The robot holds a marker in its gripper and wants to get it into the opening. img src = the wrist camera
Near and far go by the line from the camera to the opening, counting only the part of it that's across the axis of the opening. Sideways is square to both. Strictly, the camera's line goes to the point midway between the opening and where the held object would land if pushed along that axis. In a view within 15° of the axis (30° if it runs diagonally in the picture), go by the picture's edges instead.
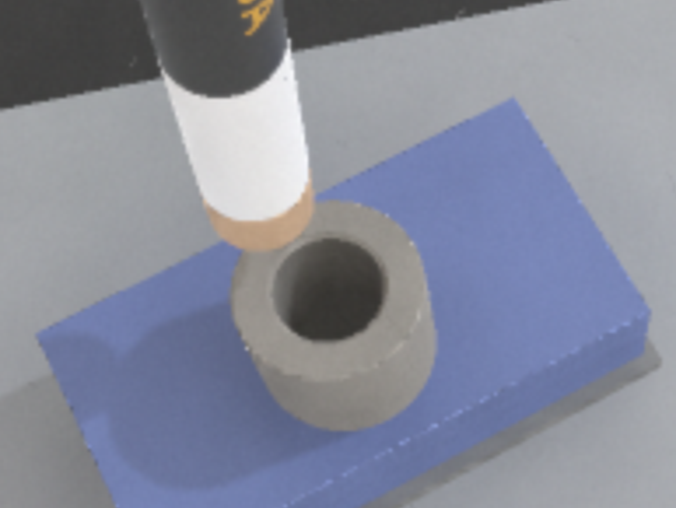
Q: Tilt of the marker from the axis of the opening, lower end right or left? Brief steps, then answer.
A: Lower end at [261, 205]
50 mm back along its center line: [220, 35]
If it were straight, that would be at [193, 34]
The difference has a component of 25.1 px right
At about 8.01 px/mm, that's 25.1 / 8.01 = 3.1 mm
Its rear end leans asin(3.1 / 50) = 4° that way, so its lower end points left
Answer: Left
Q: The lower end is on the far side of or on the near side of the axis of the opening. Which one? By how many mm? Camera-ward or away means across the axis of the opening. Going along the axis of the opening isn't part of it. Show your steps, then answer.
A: Lower end at [261, 205], opening at [327, 287]
Gap along the axis ≈ 12.3 mm
Pushed straight in, it lands at [274, 237]
Its miss has a component of 65.1 px to the far side
Scale that way ≈ 5.57 px/mm
Offset = 65.1 / 5.57 = 11.7 mm
Answer: 11.7 mm to the far side
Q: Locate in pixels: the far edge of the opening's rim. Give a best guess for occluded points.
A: [309, 240]
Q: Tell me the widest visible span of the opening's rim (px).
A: 113
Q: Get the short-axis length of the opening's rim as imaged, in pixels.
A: 102
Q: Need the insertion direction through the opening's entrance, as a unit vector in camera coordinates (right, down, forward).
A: [0.01, 0.38, 0.93]
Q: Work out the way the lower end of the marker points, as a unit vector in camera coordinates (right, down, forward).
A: [-0.06, 0.38, 0.92]
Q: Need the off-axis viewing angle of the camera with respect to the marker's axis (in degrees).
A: 26
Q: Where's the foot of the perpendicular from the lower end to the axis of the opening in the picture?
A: [317, 257]
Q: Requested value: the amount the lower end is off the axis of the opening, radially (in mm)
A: 12.8
